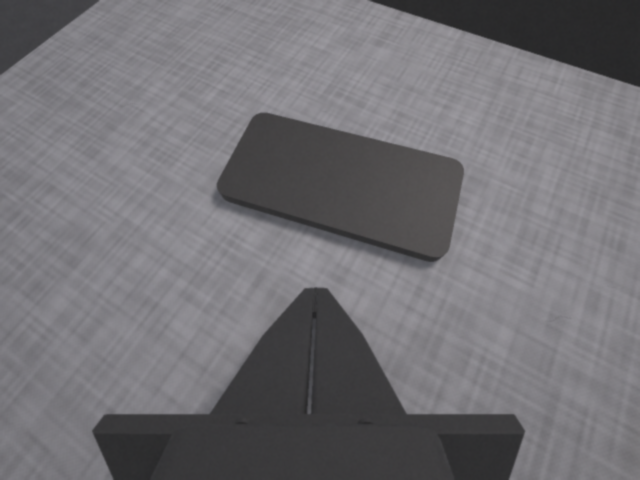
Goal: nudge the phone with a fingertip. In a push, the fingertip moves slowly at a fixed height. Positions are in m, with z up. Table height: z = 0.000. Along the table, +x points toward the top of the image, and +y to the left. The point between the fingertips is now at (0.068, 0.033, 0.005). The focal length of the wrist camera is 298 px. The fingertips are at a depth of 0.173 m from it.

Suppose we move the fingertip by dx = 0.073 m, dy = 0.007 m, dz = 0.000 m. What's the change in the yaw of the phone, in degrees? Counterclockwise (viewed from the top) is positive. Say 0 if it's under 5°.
-18

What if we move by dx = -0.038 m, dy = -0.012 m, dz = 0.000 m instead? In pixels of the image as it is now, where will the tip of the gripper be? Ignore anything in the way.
(337, 360)
